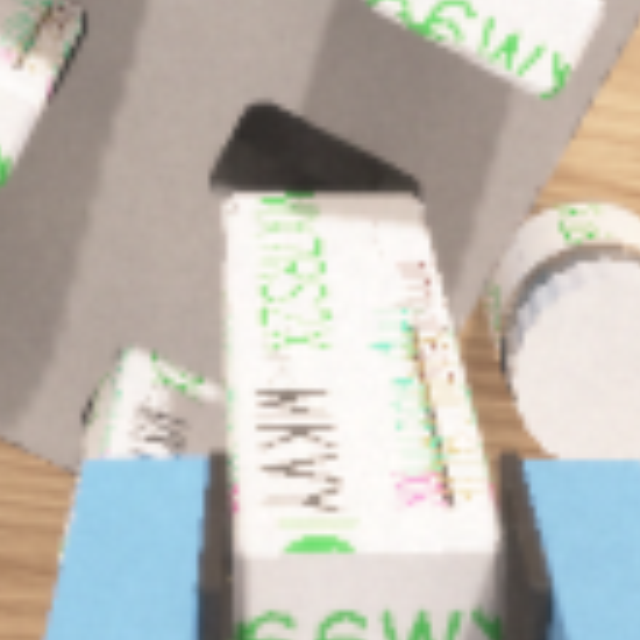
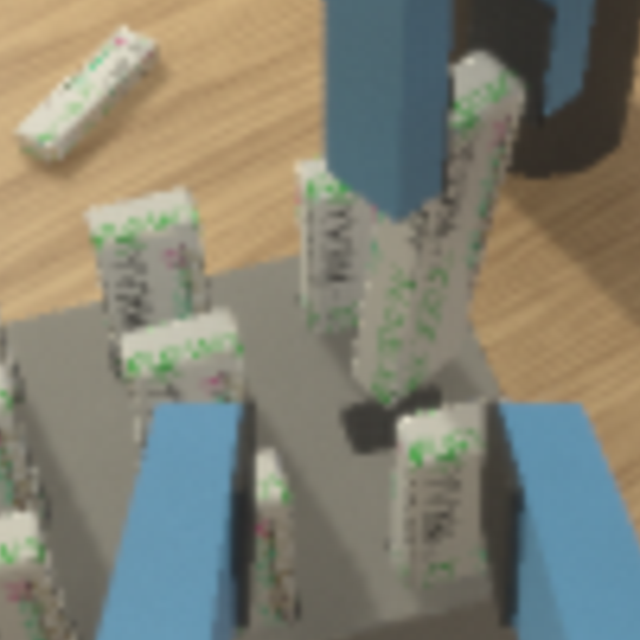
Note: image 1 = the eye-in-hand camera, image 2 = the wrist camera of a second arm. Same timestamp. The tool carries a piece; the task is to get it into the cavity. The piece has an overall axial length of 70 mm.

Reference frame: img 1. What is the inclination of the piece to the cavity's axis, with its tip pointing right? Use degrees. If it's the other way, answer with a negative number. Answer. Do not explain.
-2
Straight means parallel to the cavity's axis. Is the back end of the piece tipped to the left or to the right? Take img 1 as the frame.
right
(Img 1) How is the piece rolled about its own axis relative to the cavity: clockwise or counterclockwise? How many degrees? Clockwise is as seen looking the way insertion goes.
Counterclockwise, 28°
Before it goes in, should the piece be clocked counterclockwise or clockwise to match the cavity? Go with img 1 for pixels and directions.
clockwise
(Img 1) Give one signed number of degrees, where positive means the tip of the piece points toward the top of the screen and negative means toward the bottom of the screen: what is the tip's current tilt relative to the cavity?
6
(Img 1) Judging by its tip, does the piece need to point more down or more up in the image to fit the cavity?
down
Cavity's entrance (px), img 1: [315, 188]
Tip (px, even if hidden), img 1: [320, 240]
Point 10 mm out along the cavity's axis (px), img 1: [316, 213]
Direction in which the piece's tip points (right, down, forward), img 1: [-0.04, -0.48, 0.88]
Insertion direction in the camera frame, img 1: [0.00, -0.39, 0.92]
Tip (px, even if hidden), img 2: [405, 364]
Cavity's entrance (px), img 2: [399, 419]
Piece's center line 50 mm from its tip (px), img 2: [444, 180]
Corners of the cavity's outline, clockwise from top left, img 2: [336, 408], [441, 382], [461, 431], [354, 458]
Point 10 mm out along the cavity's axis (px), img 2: [400, 388]
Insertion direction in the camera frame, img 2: [0.02, 0.56, 0.83]
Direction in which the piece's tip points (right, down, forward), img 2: [-0.08, 0.53, 0.85]
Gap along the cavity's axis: 17.7 mm
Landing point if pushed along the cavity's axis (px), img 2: [402, 421]
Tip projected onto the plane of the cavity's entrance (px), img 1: [318, 194]
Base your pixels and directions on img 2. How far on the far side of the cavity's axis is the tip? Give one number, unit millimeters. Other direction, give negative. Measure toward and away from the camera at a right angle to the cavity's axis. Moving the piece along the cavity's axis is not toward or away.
-0.3
